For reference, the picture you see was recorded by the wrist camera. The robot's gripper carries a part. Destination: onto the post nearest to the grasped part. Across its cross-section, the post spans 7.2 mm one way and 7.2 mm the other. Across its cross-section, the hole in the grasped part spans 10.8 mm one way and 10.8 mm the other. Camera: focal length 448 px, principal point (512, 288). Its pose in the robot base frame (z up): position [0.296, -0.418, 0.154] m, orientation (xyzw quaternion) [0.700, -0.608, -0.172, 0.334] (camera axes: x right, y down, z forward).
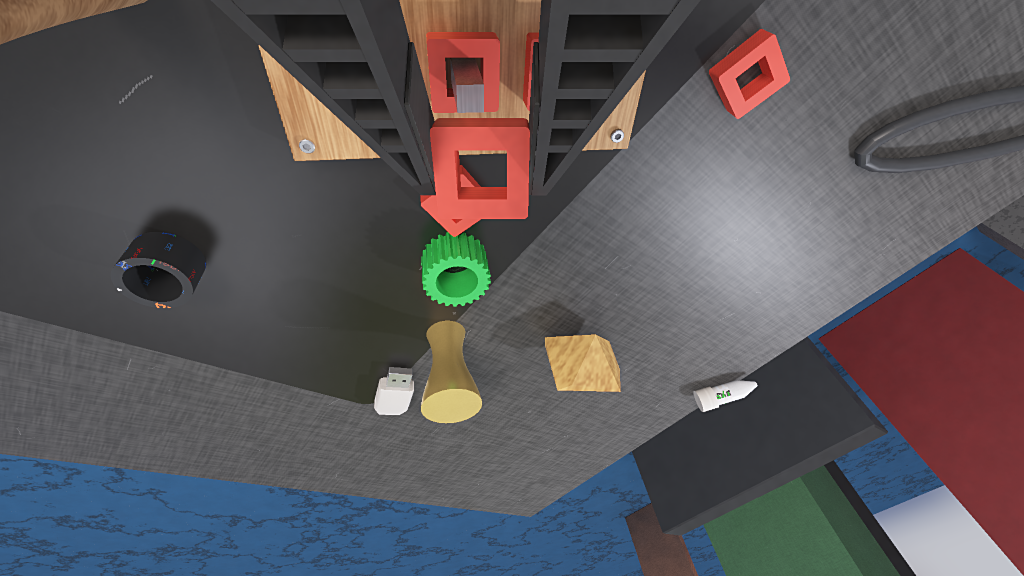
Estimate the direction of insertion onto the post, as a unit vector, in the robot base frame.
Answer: [0.00, 0.00, -1.00]
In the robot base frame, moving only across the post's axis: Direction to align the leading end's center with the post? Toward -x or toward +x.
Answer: +x
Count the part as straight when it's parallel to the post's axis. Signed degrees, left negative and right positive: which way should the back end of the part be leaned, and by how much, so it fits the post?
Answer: +7.7°
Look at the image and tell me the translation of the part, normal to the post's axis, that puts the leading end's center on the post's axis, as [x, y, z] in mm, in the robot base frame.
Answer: [4.5, 0.9, 0.0]
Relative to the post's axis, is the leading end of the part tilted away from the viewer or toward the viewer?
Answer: away
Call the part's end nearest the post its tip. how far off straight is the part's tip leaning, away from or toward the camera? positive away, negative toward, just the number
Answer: +10.8°
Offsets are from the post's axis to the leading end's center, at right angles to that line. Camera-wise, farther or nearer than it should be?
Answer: Farther
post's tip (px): (470, 98)
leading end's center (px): (483, 164)
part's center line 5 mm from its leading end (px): (482, 171)
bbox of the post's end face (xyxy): [456, 84, 484, 112]
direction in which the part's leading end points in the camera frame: [0.00, -0.56, 0.83]
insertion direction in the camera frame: [-0.17, -0.68, 0.72]
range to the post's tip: 12.9 cm
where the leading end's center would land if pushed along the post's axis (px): (471, 116)
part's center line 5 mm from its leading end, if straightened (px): (486, 175)
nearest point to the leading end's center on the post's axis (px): (482, 145)
